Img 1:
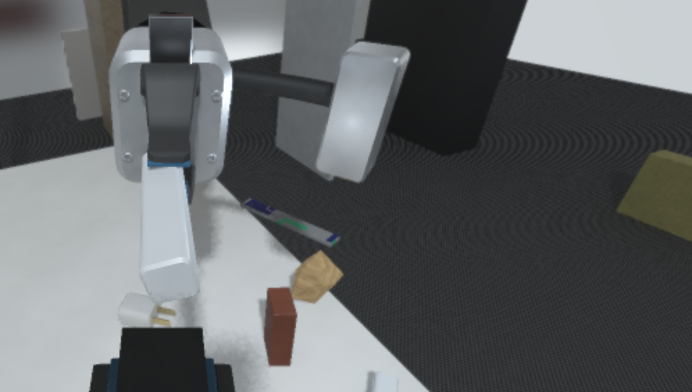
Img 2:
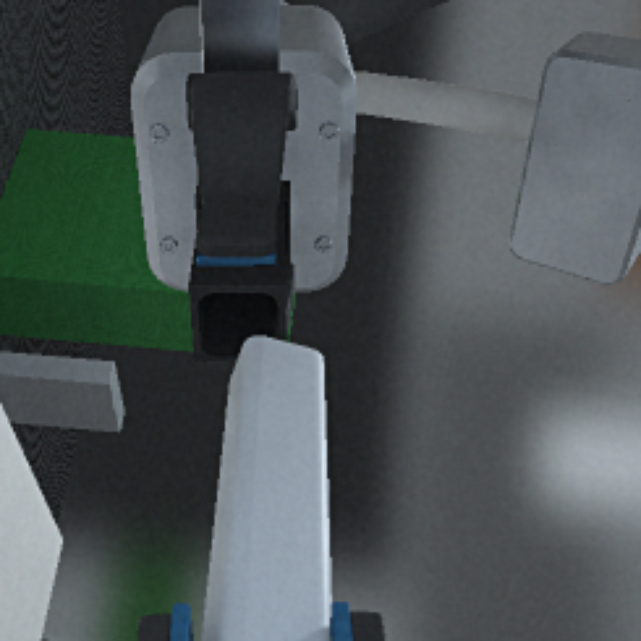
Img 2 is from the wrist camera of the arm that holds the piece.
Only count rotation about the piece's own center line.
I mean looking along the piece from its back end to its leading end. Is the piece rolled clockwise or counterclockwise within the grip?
clockwise
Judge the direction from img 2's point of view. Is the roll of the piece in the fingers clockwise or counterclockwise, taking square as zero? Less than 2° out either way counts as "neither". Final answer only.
clockwise
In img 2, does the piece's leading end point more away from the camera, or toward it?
away
